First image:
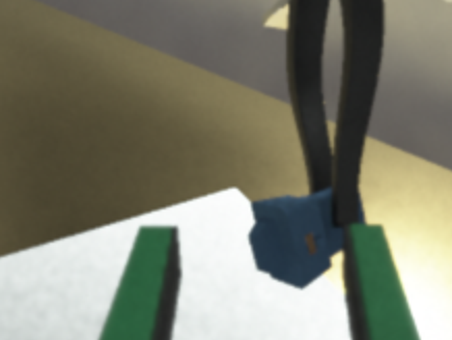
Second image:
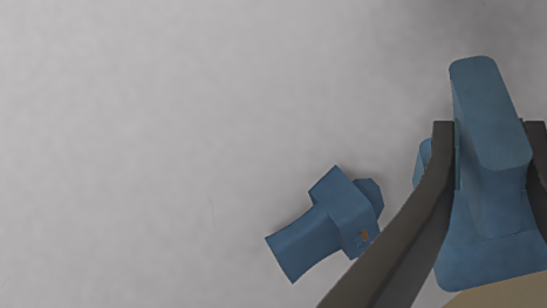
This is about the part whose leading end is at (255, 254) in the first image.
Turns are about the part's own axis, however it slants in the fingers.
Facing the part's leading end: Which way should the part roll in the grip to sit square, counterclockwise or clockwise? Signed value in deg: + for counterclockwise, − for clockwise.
+14
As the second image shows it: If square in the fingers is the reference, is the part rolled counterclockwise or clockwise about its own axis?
Counterclockwise
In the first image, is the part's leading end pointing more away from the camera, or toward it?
Toward
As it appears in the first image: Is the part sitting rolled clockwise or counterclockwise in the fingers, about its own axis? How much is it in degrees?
Clockwise, 14 degrees
